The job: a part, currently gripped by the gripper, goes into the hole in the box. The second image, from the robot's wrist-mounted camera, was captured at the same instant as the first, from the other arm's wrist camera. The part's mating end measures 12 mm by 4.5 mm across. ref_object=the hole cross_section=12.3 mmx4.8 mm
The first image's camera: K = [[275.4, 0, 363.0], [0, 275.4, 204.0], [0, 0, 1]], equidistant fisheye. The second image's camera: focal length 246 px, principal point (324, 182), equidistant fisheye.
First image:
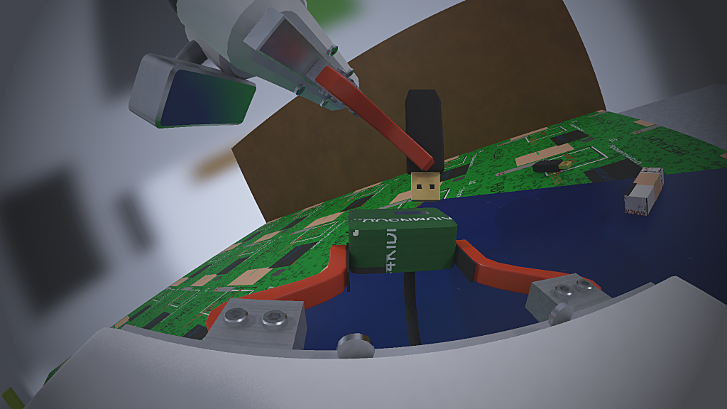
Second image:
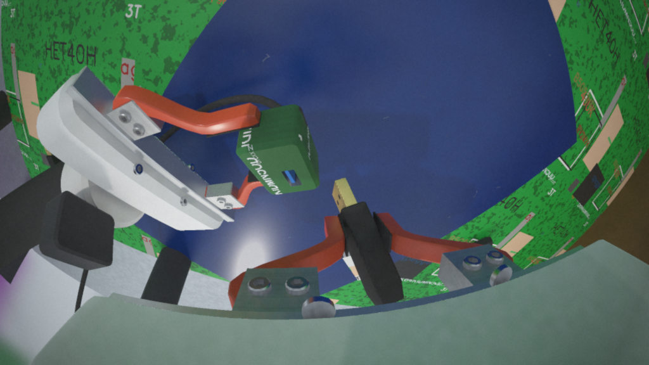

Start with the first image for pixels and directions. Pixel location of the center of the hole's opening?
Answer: (411, 212)
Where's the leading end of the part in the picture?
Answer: (425, 201)
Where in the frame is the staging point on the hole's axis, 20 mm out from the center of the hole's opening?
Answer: (412, 155)
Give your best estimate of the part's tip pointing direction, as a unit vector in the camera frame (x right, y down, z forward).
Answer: [-0.02, 1.00, -0.09]
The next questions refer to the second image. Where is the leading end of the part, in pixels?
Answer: (338, 186)
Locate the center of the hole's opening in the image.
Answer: (292, 178)
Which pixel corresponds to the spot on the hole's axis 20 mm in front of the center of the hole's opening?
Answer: (292, 229)
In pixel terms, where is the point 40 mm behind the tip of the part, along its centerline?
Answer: (379, 280)
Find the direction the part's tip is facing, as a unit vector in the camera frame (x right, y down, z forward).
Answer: [-0.35, -0.83, 0.44]
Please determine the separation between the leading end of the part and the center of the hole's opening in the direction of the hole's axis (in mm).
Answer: 1 mm
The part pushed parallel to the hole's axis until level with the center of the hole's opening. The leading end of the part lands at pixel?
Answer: (338, 184)
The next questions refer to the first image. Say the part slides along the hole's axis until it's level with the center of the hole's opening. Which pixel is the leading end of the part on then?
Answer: (425, 203)
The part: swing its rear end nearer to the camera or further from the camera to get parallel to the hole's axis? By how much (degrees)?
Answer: Nearer, 16.6°
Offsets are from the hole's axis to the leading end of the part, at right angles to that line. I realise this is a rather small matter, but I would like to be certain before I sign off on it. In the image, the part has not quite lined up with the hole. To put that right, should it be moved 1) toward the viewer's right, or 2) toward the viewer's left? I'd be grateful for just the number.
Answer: 2
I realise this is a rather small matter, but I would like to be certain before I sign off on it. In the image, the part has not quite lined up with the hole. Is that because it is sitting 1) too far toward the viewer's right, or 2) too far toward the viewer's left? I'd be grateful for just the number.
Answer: 1
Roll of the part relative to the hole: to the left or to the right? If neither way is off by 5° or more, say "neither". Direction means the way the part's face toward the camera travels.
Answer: Left
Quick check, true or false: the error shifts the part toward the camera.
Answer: False
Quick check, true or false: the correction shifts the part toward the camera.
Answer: True
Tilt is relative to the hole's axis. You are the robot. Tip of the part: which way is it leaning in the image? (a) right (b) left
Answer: a
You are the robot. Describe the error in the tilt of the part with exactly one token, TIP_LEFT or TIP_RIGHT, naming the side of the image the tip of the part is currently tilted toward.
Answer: TIP_RIGHT
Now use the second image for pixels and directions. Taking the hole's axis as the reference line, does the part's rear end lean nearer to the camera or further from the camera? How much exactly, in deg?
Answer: Nearer, 0.4°
